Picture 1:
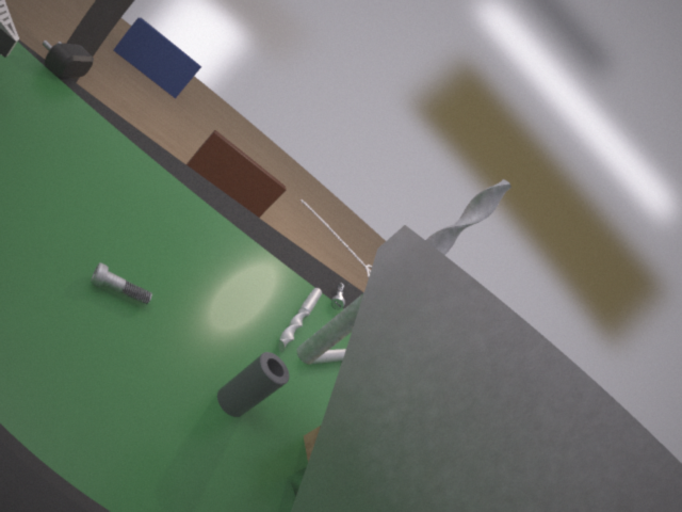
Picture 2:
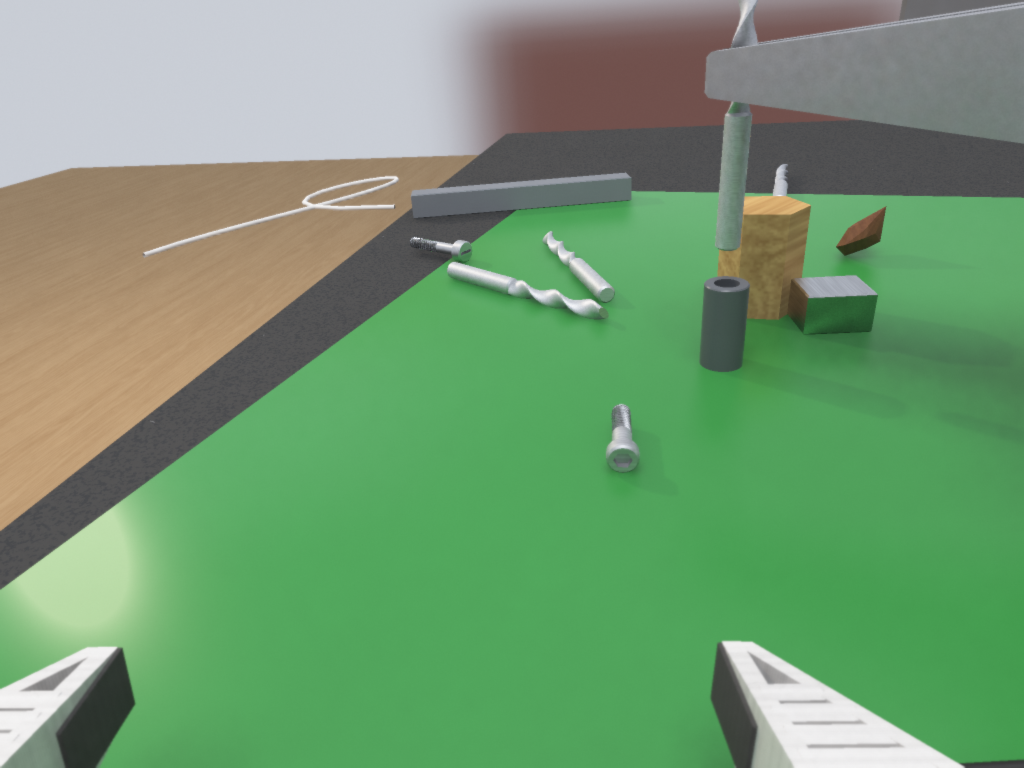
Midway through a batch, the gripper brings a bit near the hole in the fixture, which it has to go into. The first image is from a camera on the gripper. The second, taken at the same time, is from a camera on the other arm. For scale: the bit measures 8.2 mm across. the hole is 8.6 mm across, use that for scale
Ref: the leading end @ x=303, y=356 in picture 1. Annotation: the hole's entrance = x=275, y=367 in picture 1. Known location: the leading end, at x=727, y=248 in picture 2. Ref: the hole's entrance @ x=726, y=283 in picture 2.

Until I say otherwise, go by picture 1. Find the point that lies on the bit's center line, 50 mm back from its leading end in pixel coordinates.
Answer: x=402, y=275

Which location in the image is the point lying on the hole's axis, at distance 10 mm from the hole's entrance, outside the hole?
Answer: x=292, y=354

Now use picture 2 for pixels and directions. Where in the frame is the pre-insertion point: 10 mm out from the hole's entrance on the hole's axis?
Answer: x=729, y=254

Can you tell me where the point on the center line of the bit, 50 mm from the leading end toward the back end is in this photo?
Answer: x=740, y=90

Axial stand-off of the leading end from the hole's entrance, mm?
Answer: 10.8 mm

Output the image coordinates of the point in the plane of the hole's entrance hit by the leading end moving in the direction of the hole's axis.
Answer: x=725, y=278

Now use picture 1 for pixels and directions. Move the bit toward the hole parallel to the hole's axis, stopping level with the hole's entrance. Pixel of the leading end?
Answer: x=284, y=370

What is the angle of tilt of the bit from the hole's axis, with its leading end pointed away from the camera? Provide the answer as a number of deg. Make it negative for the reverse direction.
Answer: 1

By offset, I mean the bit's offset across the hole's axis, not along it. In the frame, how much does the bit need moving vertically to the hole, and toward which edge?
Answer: 3.2 mm, toward the top edge

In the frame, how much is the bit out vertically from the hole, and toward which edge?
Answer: 3.2 mm, toward the bottom edge

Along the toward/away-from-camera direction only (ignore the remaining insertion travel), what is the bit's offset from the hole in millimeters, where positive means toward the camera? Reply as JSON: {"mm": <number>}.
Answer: {"mm": -3.8}

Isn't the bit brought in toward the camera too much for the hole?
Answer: No
